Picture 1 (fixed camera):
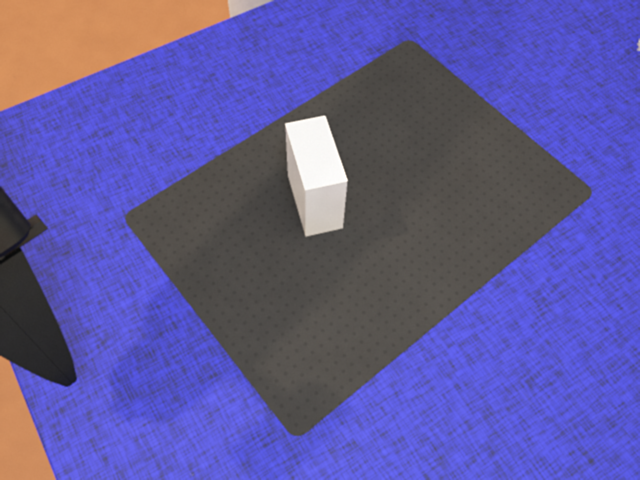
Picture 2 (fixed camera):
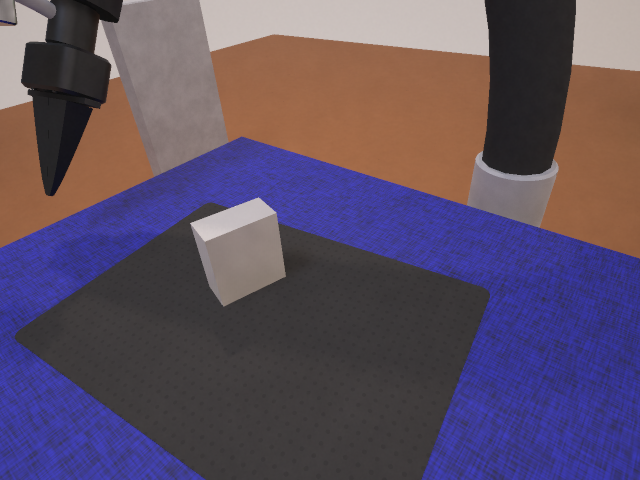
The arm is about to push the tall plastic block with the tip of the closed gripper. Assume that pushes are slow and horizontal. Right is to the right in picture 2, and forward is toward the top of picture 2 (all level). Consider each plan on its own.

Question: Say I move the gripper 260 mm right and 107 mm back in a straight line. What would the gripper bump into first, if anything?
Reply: The tall plastic block

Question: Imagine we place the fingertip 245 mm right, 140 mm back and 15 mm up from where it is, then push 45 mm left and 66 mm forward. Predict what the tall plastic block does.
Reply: It starts to tip over.

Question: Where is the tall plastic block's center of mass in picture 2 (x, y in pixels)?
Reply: (241, 251)
